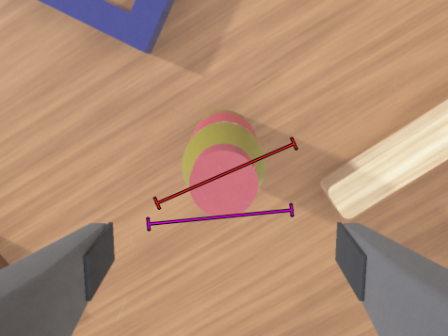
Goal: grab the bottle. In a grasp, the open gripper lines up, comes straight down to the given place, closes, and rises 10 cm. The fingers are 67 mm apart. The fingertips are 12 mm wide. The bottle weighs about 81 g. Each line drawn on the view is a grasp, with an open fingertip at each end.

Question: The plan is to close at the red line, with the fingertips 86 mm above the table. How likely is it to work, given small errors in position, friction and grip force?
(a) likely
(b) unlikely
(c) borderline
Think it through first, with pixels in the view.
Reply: Open fingertips: (157, 203) and (294, 143)
Way in: clear.
The fingers overlap it by 18 mm from their tips.
Width at the pads: 27 mm
Once gripped, the pads press on it head-on.
Weight: about 81 g
Center of mass: (224, 155), 0 mm horizontally from the middle of where it's gripped
The pads can hold that.
Answer: a
